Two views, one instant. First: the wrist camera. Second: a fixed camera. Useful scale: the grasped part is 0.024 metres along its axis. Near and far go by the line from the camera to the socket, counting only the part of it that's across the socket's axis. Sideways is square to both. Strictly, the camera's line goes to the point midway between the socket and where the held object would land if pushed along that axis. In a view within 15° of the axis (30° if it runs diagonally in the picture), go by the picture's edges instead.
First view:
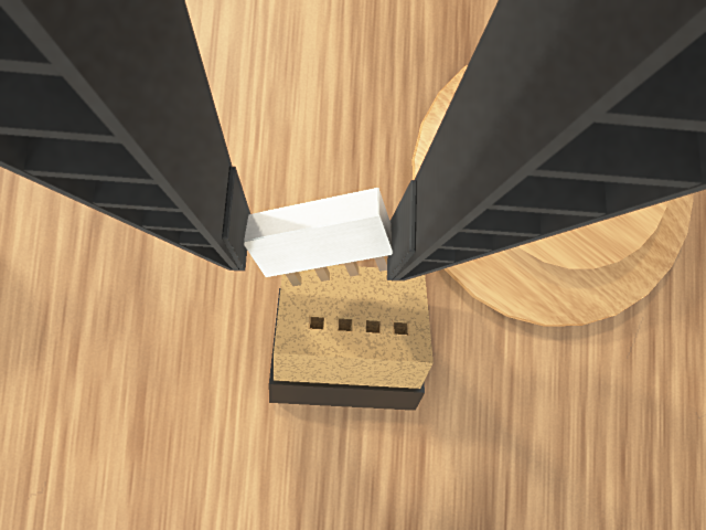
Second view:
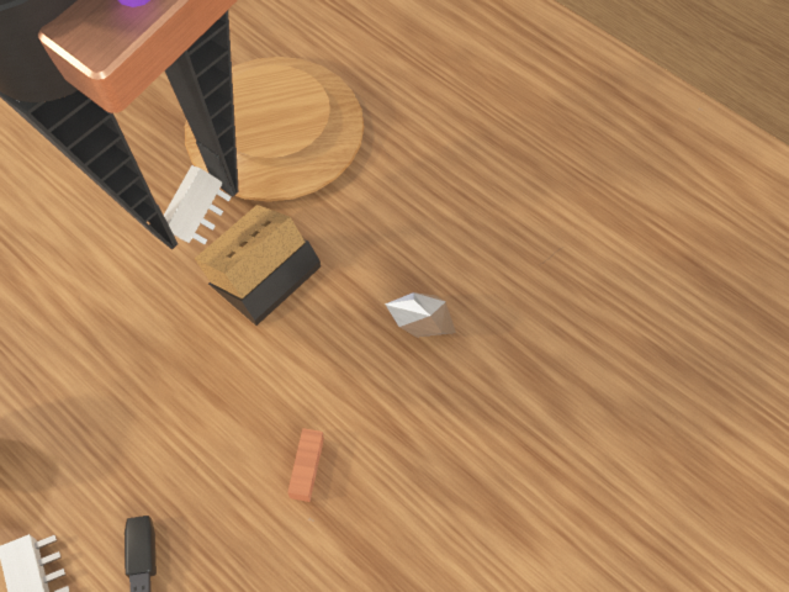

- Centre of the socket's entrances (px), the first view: [359, 324]
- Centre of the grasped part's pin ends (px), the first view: [339, 274]
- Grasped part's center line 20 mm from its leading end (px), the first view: [314, 224]
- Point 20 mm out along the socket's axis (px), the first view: [369, 284]
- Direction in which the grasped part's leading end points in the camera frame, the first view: [0.28, 0.61, 0.74]
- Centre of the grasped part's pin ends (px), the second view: [216, 220]
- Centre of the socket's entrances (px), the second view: [249, 238]
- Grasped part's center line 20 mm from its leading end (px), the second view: [184, 200]
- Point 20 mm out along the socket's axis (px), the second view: [229, 207]
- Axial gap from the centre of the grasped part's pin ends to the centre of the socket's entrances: 1.65 cm
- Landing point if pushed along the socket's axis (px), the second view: [233, 245]
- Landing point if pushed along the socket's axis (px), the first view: [334, 308]

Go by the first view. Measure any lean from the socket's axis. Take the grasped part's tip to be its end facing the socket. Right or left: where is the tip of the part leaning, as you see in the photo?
right

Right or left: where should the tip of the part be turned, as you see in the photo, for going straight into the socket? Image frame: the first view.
left

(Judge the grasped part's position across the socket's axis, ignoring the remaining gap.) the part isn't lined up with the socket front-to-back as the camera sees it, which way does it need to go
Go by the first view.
forward, toward the camera

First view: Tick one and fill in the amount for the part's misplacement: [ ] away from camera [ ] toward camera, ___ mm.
Away from camera, 3.7 mm

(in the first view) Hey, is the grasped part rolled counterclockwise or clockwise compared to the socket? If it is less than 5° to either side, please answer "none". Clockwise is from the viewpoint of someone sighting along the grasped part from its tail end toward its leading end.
none
